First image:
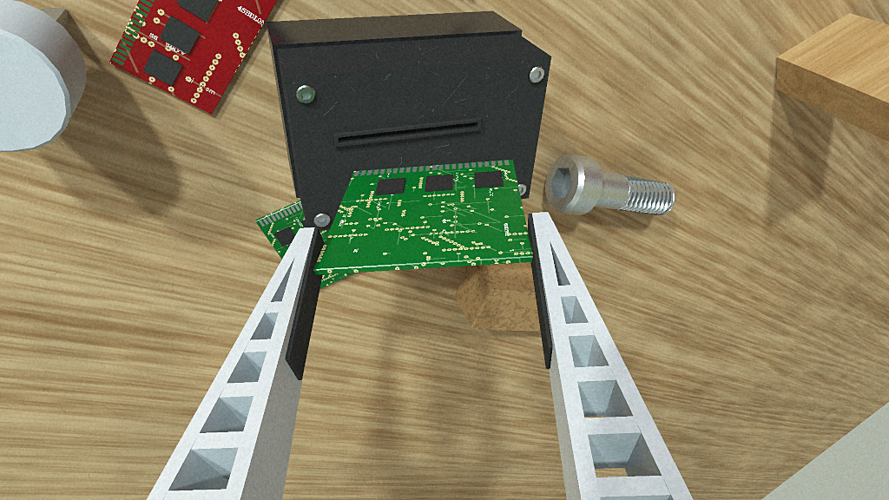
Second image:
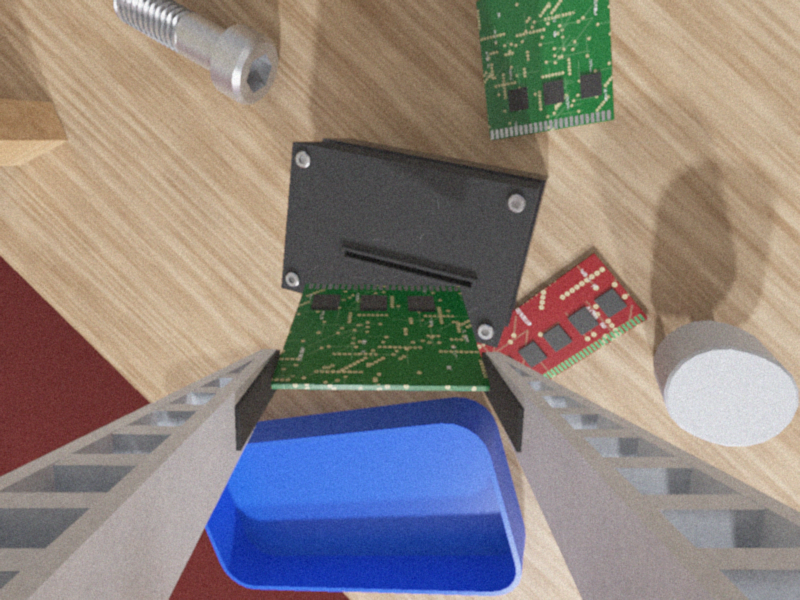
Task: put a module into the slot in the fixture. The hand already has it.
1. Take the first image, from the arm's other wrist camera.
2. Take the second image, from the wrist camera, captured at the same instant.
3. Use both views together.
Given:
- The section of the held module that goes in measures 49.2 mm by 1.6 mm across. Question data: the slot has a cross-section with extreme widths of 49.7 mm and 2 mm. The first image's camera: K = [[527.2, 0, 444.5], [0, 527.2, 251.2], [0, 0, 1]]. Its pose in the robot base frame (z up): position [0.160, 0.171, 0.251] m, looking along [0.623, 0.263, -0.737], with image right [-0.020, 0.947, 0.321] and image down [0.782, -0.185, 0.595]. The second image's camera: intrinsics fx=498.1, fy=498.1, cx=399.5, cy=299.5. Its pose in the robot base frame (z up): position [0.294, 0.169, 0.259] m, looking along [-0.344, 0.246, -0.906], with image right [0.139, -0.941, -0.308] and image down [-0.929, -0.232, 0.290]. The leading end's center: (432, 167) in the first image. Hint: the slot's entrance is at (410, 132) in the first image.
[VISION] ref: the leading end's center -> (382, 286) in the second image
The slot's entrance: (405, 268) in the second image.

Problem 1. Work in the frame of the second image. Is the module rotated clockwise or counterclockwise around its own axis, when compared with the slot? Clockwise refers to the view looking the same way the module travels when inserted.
counterclockwise
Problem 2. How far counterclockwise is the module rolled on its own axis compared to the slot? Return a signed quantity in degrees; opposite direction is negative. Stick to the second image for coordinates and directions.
+7
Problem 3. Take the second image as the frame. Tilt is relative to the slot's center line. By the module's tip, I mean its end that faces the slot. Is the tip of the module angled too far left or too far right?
Too far left
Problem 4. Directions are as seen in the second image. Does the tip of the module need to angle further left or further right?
Further right
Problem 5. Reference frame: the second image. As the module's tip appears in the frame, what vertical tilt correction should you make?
Tip tilted down
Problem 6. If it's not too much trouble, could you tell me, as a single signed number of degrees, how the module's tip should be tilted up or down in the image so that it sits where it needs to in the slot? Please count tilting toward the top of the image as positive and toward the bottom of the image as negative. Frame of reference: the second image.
-9°
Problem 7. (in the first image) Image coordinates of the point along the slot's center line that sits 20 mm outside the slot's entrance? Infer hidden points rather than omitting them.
(428, 159)
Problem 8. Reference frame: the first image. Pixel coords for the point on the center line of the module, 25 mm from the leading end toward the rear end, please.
(428, 205)
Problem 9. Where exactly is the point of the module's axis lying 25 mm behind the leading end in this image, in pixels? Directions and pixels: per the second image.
(382, 324)
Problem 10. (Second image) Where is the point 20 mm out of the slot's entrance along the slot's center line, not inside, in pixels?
(387, 282)
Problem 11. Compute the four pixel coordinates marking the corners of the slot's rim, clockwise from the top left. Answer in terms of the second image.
(344, 250), (471, 282), (470, 287), (344, 255)
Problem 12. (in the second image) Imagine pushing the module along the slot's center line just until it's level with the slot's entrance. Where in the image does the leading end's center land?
(406, 268)
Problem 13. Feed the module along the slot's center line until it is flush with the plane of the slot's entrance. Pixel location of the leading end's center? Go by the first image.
(410, 132)
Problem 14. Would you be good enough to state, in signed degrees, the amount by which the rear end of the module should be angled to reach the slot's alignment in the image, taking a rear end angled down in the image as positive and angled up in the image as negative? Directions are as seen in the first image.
+6°
